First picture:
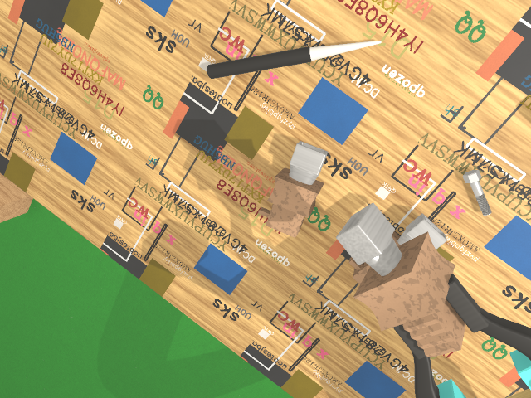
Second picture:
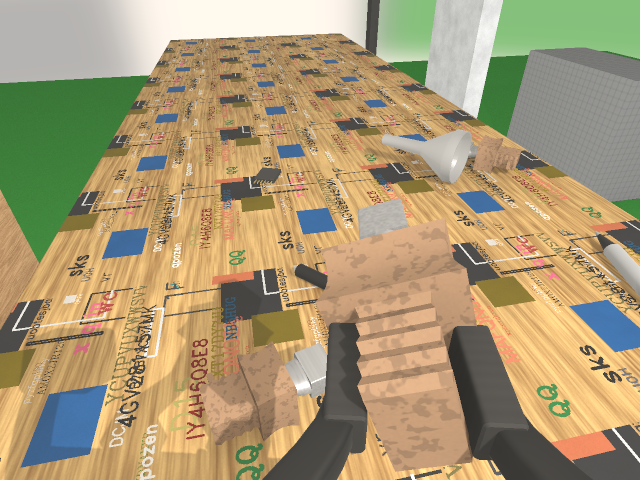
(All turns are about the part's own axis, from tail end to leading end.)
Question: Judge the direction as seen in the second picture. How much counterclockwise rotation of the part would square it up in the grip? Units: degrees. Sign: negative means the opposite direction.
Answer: -18

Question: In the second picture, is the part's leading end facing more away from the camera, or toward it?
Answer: away
